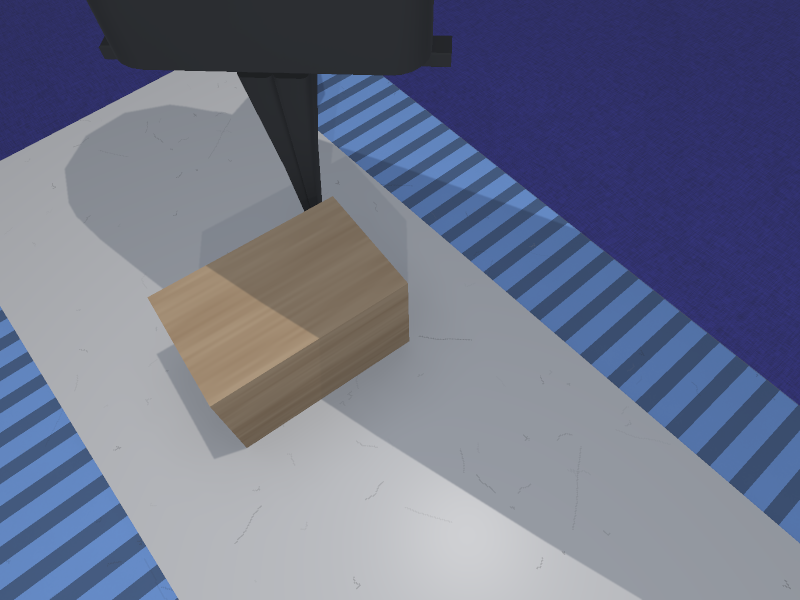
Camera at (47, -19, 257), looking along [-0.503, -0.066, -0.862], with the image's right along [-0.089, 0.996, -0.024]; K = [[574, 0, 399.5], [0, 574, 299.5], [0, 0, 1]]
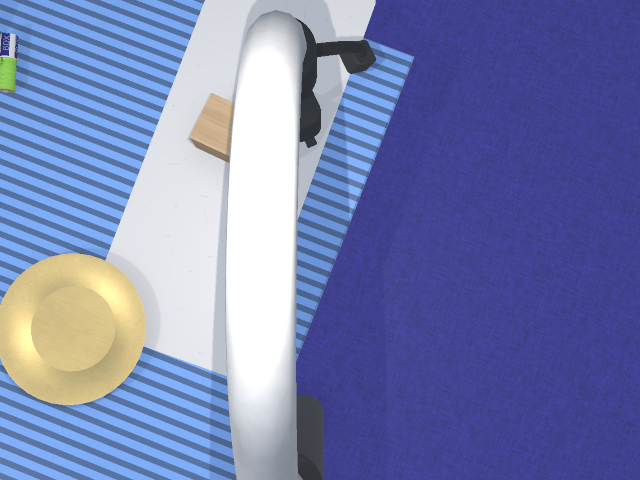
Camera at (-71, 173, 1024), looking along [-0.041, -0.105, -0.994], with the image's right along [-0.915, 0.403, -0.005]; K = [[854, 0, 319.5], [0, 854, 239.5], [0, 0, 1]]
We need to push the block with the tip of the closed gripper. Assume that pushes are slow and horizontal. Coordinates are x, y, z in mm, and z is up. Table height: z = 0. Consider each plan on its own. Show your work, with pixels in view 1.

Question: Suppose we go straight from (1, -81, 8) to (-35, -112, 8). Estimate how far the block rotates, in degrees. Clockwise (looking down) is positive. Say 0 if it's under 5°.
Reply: Center of mass: (290, 321)
Path: (276, 496) to (225, 409)
Looking along the push, its line passes 45 mm left of the center of mass.
Pushing on the left turns it clockwise.
Answer: 21

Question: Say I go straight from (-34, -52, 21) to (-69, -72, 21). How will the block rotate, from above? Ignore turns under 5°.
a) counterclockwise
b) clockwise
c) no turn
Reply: Center of mass: (290, 321)
Path: (352, 411) to (320, 334)
Looking along the push, its line passes 10 mm right of the center of mass.
Pushing on the right turns it counterclockwise.
Answer: a
